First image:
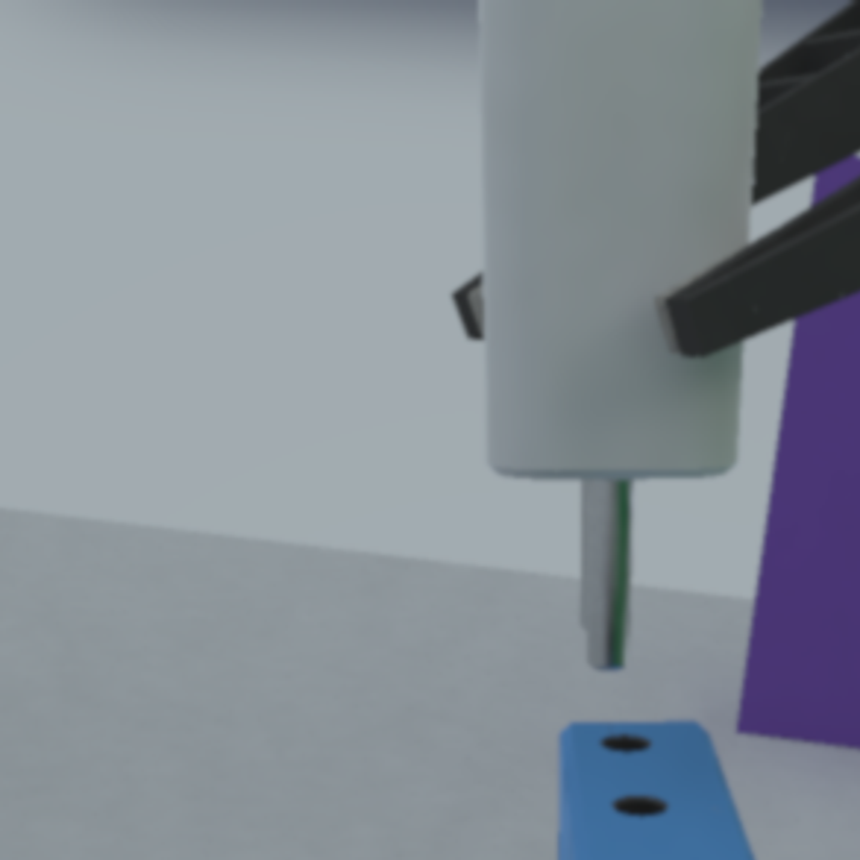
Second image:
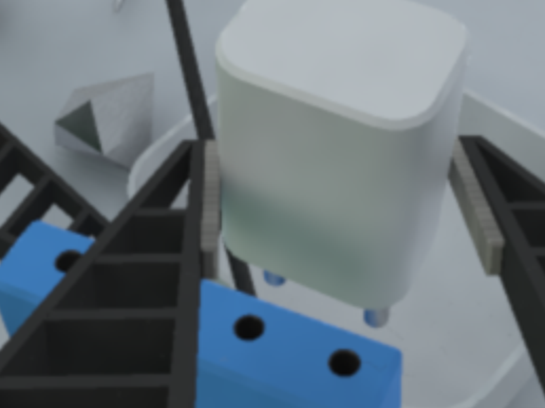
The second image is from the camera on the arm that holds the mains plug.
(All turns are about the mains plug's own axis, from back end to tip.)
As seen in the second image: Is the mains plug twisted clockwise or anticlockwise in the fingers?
clockwise

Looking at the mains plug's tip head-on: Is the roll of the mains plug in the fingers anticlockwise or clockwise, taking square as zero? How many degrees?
28° anticlockwise

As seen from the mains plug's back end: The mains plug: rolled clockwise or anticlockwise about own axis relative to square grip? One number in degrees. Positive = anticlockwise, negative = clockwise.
-28
